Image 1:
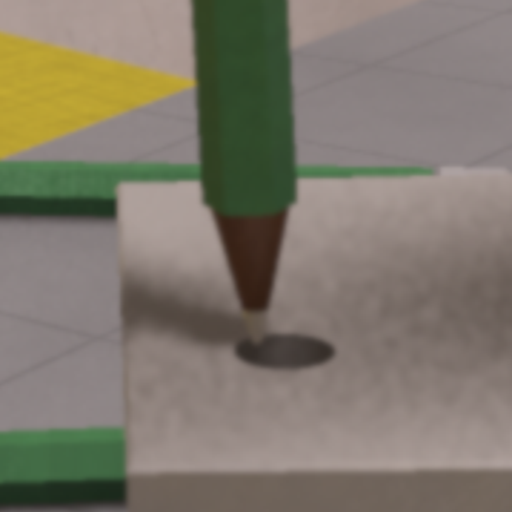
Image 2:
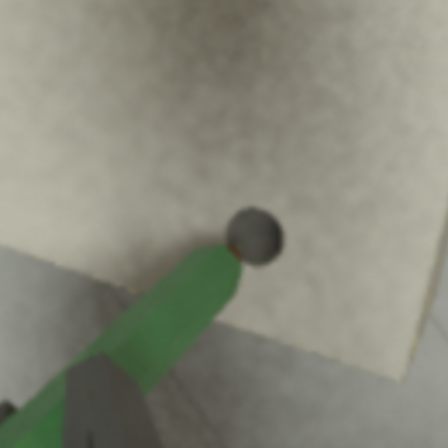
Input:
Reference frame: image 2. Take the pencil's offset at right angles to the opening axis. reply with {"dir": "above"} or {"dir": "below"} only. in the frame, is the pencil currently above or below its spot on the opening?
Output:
{"dir": "below"}
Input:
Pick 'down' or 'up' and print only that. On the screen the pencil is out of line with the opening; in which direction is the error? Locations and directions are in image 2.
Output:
down
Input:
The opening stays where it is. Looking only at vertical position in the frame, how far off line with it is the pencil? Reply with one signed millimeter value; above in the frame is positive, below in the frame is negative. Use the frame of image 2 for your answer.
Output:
-1.6 mm
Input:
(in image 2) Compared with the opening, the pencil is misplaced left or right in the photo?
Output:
Left
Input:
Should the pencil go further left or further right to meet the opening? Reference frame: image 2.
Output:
right
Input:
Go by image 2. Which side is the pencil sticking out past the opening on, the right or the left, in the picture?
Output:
left
